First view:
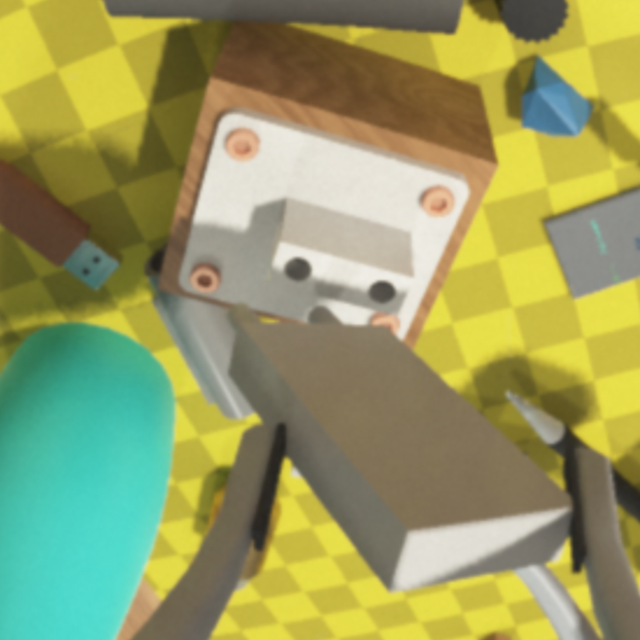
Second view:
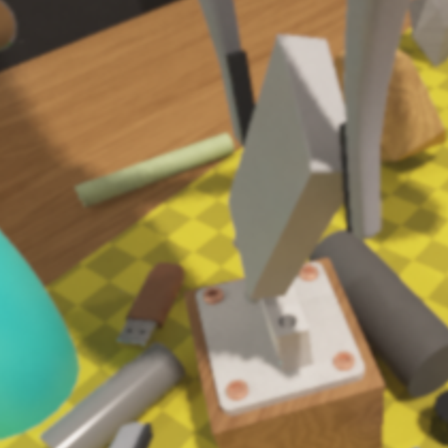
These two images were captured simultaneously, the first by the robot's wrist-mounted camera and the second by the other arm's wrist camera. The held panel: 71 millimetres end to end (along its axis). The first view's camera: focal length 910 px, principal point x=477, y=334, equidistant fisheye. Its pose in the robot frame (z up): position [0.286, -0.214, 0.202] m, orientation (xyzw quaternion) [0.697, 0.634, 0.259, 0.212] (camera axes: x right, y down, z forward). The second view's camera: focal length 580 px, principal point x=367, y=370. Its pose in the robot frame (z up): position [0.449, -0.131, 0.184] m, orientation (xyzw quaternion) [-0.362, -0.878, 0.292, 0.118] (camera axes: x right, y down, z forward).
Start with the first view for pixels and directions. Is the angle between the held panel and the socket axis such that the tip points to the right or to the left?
left
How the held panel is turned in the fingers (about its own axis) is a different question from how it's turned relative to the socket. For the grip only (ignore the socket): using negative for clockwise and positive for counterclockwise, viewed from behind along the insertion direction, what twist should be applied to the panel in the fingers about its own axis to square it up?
14.2°
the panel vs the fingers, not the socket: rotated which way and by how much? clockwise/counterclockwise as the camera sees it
clockwise, 14.2°
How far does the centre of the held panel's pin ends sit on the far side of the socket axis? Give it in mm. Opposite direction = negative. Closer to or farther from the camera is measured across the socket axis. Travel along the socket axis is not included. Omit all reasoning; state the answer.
5.1
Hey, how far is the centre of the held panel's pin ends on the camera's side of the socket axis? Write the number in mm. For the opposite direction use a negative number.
-5.1
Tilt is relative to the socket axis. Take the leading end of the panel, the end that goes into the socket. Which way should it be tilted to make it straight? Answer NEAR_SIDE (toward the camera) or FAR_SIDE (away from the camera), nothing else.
NEAR_SIDE
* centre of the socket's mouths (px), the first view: x=340, y=280
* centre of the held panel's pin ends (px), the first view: x=278, y=314
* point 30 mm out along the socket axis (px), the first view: x=335, y=387
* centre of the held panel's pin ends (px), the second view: x=246, y=270
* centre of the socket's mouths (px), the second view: x=281, y=300
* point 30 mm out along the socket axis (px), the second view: x=266, y=217
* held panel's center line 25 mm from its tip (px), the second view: x=265, y=227
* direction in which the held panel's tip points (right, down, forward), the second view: [-0.37, 0.29, 0.88]
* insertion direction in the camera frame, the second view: [0.00, 0.60, 0.80]
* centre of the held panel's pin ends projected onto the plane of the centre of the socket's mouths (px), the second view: x=249, y=284
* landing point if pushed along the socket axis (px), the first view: x=281, y=296
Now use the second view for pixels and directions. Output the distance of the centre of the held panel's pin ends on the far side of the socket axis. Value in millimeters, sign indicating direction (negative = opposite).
9.1
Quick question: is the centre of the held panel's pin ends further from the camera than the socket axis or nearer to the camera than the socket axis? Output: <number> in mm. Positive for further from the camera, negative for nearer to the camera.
9.1
